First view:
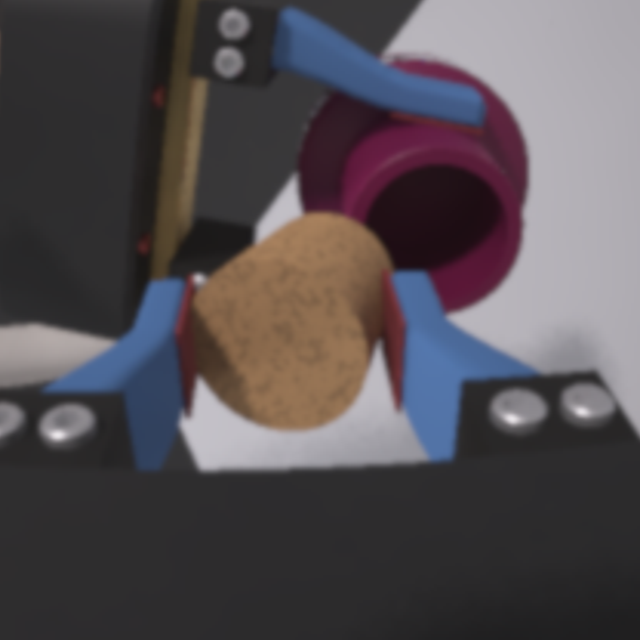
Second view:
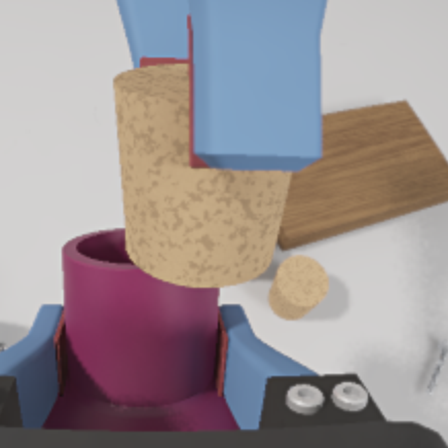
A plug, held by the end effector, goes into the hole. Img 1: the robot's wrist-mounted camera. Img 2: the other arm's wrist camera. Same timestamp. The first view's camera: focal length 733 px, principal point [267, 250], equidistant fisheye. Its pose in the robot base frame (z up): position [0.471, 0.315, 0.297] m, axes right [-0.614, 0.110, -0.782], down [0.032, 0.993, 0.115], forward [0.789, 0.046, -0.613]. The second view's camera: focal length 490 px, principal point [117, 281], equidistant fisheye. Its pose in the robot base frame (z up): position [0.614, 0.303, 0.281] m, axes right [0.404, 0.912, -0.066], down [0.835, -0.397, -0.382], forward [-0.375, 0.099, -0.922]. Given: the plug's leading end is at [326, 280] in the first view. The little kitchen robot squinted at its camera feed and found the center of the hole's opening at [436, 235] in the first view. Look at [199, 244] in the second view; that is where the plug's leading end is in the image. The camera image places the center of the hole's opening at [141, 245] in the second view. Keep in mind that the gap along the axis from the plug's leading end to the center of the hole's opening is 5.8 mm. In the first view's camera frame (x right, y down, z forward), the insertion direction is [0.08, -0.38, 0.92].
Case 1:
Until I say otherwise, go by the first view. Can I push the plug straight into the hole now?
Not yet. Tilt the plug's back end 15° right and 5° farther from the camera, pivoting on its leading end. Shift the plug 2.37 cm right and 0.29 cm closer to the camera. Then slide it straight in.

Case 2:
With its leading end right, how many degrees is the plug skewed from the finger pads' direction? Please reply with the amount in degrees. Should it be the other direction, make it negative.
19
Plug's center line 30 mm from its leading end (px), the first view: [276, 346]
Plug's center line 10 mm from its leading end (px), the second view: [203, 197]
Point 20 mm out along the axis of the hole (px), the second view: [141, 159]
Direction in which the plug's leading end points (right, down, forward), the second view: [0.02, 0.82, 0.58]
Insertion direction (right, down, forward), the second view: [0.02, 0.94, 0.33]
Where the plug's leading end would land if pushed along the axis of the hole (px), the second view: [198, 273]
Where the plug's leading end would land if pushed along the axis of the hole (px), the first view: [326, 268]

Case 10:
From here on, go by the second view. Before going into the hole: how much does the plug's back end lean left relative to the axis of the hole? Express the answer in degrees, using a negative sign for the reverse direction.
-1

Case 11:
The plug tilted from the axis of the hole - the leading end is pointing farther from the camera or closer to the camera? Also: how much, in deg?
Farther, 16°

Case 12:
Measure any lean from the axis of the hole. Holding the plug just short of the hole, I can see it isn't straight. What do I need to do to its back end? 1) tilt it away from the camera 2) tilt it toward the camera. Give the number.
1
